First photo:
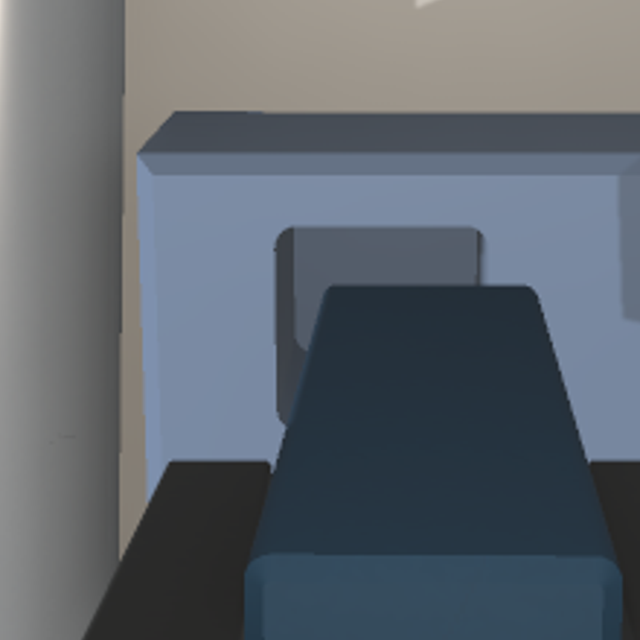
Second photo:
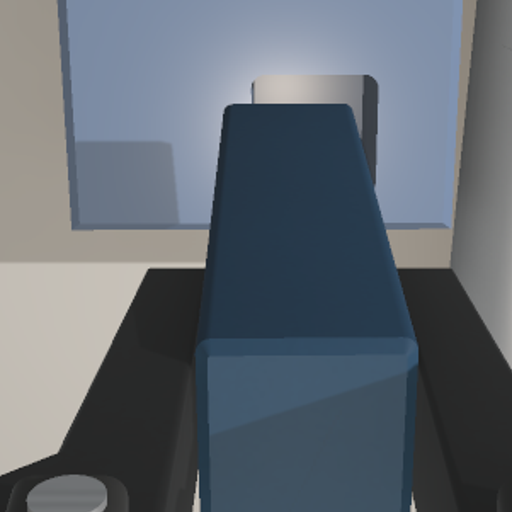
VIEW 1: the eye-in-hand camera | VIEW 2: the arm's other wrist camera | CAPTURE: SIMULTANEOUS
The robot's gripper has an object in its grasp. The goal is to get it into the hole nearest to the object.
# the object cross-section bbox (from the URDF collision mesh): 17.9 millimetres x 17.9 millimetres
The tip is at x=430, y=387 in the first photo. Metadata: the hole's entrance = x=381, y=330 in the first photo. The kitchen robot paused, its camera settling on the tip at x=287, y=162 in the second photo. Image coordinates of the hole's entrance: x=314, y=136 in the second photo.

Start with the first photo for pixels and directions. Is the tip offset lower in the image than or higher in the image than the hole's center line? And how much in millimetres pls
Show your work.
Tip at x=430, y=387, hole at x=381, y=330
Gap along the axis ≈ 16.3 mm
Pushed straight in, it lands at x=428, y=337
Its miss has a component of 7.2 px down in the image
Scale that way ≈ 10.5 px/mm
Offset = 7.2 / 10.5 = 0.7 mm
So: lower, 0.7 mm
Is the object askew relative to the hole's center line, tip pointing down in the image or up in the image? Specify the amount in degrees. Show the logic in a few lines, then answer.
Tip at x=430, y=387
50 mm back along its center line: x=431, y=600
If it were straight, that would be at x=438, y=632
The difference has a component of 31.6 px up in the image
At about 16.24 px/mm, that's 31.6 / 16.24 = 1.9 mm
Its rear end leans asin(1.9 / 50) = 2° that way, so its tip points down in the image
So: down, 2°
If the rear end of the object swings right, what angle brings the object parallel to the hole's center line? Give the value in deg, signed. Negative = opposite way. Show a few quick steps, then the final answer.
Tip at x=430, y=387
50 mm back along its center line: x=431, y=600
If it were straight, that would be at x=438, y=632
The difference has a component of 7.5 px left
At about 17.36 px/mm, that's 7.5 / 17.36 = 0.4 mm
Its rear end leans asin(0.4 / 50) = 0° that way
So: 0
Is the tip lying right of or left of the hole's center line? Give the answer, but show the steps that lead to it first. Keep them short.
Tip at x=430, y=387, hole at x=381, y=330
Gap along the axis ≈ 16.3 mm
Pushed straight in, it lands at x=428, y=337
Its miss has a component of 47.2 px right
Scale that way ≈ 10.8 px/mm
Offset = 47.2 / 10.8 = 4.4 mm
So: right
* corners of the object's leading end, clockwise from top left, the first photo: x=335, y=294, x=525, y=294, x=523, y=479, x=336, y=478
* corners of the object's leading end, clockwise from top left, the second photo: x=230, y=109, x=345, y=108, x=342, y=214, x=232, y=215
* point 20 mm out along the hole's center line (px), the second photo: x=319, y=175
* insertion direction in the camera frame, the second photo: [-0.01, -0.30, 0.95]
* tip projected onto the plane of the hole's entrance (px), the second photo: x=286, y=132
